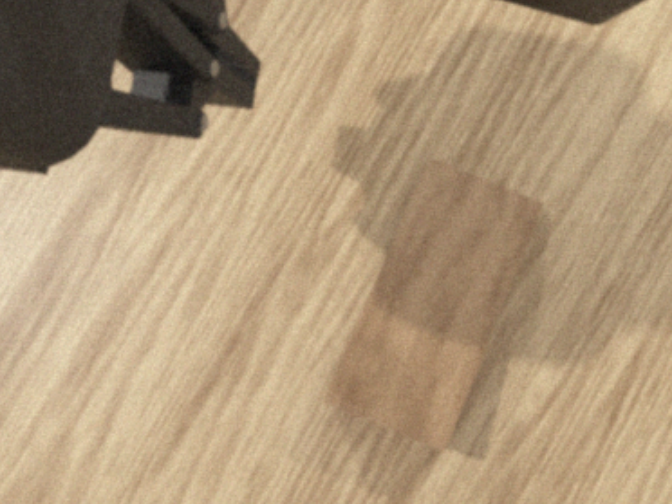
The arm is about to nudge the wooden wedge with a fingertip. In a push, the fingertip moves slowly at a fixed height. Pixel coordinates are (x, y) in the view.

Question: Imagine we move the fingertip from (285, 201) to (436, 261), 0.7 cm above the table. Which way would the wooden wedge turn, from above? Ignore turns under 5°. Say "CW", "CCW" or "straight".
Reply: CW
